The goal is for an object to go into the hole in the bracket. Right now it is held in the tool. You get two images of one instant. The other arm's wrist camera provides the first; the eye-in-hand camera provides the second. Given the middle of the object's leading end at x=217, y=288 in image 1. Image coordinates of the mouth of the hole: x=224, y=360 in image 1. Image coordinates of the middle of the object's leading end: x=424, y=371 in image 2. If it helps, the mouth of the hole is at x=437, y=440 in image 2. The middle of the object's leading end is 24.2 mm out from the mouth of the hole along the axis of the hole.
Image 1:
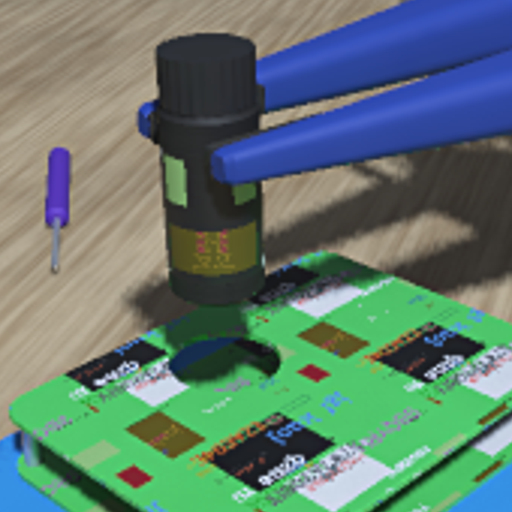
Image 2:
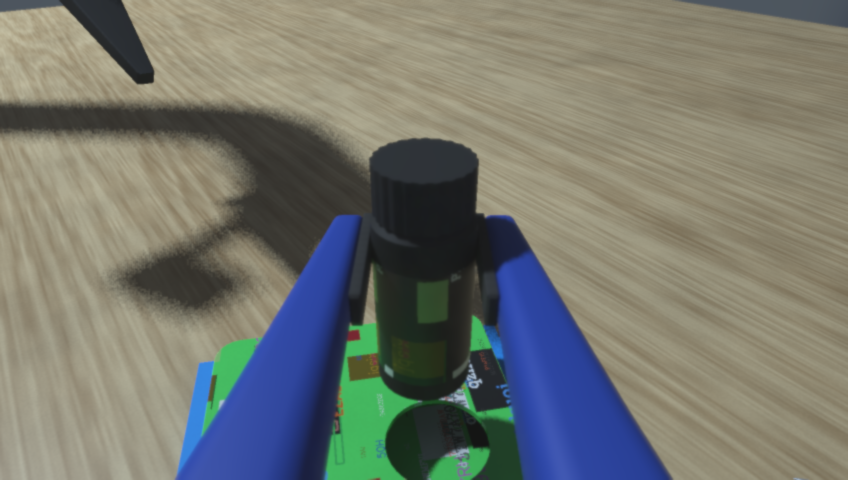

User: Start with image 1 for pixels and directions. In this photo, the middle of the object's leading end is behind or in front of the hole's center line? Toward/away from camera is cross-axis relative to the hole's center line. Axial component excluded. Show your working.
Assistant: Image 1: lower end at x=217, y=288, hole at x=224, y=360
Image 2: lower end at x=424, y=371, hole at x=437, y=440
Let g be the gap along the axis, d the offset away from image 1's camera, and s the offset to the right in image 1
s ≈ -0.9 mm
In image 1 it looks 17.9 mm out along the axis: 0.85 g + 0.53 d = 17.9
In image 2 it looks -3.9 mm across the axis (right is positive): 0.88 d - 0.48 s = -3.9
Solving: g = 24.1 mm, d = -4.9 mm
So: in front
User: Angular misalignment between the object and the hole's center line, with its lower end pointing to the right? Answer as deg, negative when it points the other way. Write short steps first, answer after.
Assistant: Lower end at x=217, y=288
50 mm back along its center line: x=207, y=95
If it were straight, that would be at x=207, y=95
The difference has a component of 0.0 px to the left
At about 4.38 px/mm, that's 0.0 / 4.38 = 0.0 mm
Its upper end leans asin(0.0 / 50) = 0° that way
So: 0
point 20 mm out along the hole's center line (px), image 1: x=221, y=293
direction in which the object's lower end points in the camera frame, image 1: [0.03, 0.88, 0.48]
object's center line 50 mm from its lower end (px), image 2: x=424, y=206
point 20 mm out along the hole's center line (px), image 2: x=438, y=391
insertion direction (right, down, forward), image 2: [0.00, 0.84, 0.54]
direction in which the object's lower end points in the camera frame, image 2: [0.00, 0.84, 0.54]
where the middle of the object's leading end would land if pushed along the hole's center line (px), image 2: x=424, y=430
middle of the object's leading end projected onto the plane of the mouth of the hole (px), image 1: x=221, y=370
